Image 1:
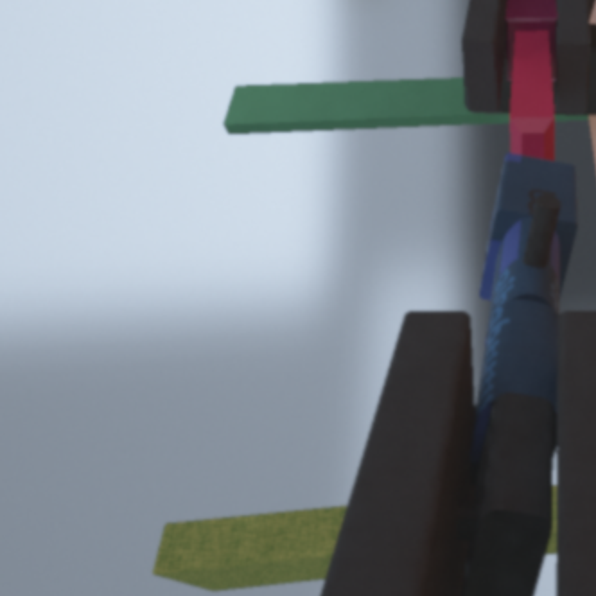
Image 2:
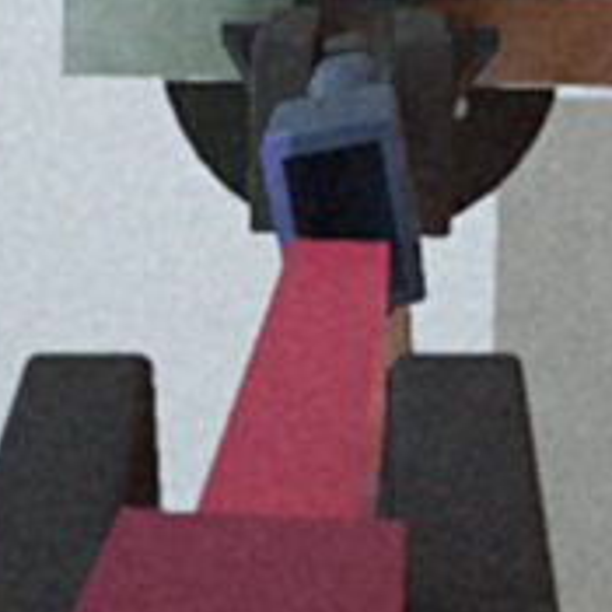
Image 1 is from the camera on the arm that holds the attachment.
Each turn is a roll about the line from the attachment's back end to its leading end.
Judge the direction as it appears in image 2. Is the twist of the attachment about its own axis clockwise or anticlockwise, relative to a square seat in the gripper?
Anticlockwise
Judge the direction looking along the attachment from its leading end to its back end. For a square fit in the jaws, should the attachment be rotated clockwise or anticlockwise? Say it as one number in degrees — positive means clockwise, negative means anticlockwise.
12
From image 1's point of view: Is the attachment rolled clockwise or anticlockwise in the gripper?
Clockwise
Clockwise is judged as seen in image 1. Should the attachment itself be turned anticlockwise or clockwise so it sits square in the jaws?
Anticlockwise
